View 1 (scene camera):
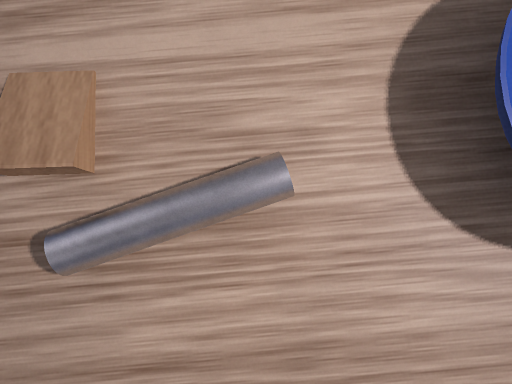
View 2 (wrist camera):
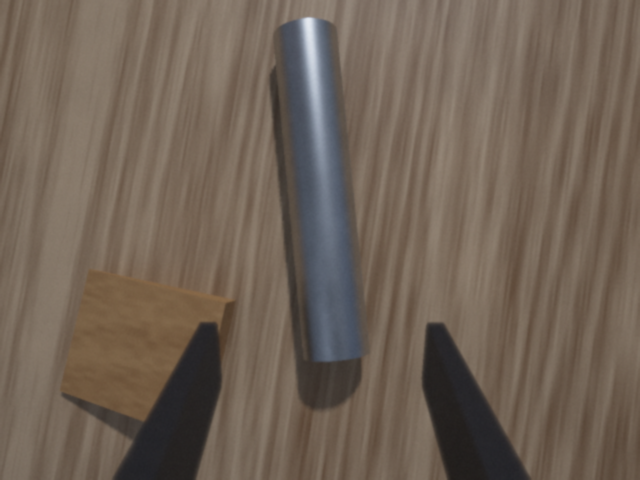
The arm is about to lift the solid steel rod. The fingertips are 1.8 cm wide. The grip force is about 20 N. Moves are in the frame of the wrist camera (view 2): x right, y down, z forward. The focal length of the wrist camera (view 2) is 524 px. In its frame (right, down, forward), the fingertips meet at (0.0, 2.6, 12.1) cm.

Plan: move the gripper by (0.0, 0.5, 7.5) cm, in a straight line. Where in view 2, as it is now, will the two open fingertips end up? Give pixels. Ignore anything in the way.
(259, 322) and (384, 322)

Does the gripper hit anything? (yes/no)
no

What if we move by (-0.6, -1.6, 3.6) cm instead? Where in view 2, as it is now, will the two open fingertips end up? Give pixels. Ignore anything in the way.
(223, 272) and (381, 272)

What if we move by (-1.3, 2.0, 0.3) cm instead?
(166, 435) and (364, 435)

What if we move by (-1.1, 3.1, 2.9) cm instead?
(200, 438) and (365, 439)

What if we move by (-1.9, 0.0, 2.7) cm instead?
(171, 331) and (338, 331)

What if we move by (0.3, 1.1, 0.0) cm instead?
(233, 398) and (436, 399)

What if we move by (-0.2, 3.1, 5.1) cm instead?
(242, 414) and (385, 414)

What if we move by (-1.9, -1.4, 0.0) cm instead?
(136, 290) and (340, 291)
